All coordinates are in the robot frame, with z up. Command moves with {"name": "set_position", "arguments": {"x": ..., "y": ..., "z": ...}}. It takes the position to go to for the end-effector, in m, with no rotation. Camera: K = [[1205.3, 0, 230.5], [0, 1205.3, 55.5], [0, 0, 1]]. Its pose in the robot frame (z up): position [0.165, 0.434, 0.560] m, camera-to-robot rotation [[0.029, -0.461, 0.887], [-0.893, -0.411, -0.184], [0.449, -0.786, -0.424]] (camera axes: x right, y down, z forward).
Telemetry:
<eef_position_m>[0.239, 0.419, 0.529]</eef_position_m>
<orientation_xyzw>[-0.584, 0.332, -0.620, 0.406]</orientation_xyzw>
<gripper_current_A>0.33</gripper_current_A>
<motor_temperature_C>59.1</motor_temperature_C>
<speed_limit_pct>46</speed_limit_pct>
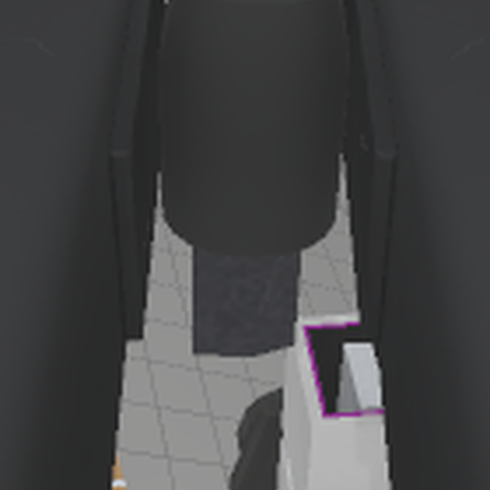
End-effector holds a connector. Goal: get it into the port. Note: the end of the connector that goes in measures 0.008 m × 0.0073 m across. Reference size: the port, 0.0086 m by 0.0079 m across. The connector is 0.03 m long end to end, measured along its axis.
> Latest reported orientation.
[-0.584, 0.332, -0.620, 0.406]
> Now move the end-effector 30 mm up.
{"name": "set_position", "arguments": {"x": 0.239, "y": 0.419, "z": 0.559}}
